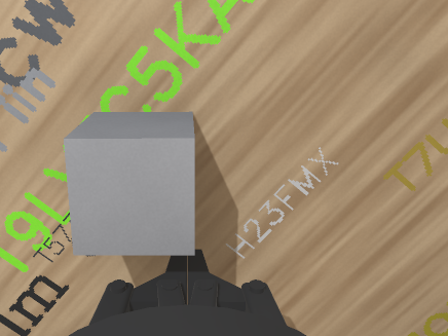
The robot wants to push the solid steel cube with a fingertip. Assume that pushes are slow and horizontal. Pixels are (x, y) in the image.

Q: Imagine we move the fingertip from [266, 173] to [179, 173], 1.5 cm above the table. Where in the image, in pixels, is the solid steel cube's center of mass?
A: [138, 176]

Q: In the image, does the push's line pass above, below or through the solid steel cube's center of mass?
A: Through it

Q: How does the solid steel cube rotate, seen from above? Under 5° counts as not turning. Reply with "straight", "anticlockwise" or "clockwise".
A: straight
